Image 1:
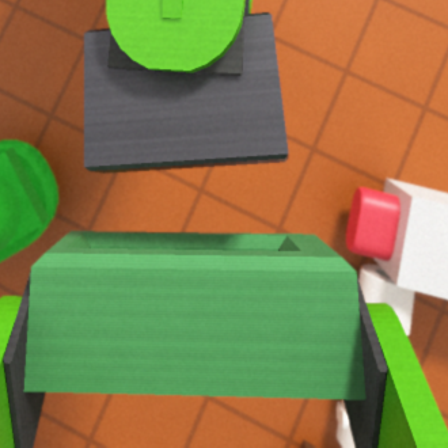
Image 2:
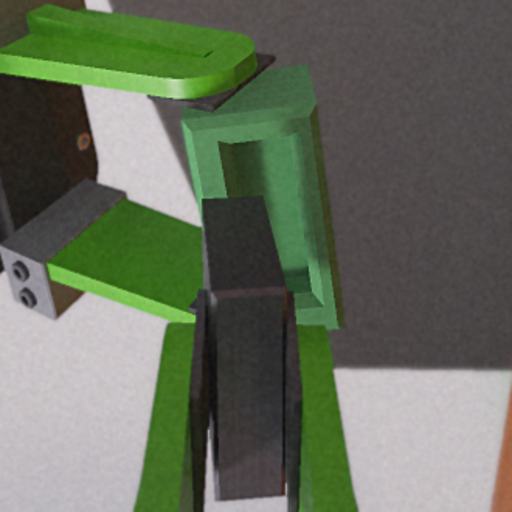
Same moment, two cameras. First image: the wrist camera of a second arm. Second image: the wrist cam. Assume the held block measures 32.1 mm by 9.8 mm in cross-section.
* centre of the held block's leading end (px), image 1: [188, 166]
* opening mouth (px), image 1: [183, 241]
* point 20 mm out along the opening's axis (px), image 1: [183, 118]
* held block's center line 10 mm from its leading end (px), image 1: [184, 104]
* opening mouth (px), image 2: [272, 226]
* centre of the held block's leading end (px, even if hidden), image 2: [232, 284]
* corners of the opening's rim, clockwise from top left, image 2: [229, 149], [290, 141], [313, 299], [256, 305]
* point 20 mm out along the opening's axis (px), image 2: [278, 310]
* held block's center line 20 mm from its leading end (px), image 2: [247, 381]
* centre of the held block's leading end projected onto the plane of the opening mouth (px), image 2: [233, 235]
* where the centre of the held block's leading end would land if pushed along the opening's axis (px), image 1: [189, 249]
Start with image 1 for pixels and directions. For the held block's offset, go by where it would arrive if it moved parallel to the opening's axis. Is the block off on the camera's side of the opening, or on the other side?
the camera's side
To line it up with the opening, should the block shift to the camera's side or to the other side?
the other side
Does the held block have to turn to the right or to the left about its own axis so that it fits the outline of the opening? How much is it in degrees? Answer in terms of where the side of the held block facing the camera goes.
right, 8°
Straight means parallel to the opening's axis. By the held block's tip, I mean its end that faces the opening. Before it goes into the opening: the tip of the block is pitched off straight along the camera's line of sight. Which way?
Toward the lens
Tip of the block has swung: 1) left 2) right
2
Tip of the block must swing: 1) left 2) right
1
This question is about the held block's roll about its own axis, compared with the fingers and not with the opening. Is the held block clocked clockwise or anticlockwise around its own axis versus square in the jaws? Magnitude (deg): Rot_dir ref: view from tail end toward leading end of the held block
0°
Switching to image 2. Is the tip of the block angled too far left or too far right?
Too far left
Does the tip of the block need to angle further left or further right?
Further right
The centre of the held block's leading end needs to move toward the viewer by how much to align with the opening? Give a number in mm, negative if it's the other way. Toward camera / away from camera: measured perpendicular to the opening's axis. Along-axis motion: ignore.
1.8
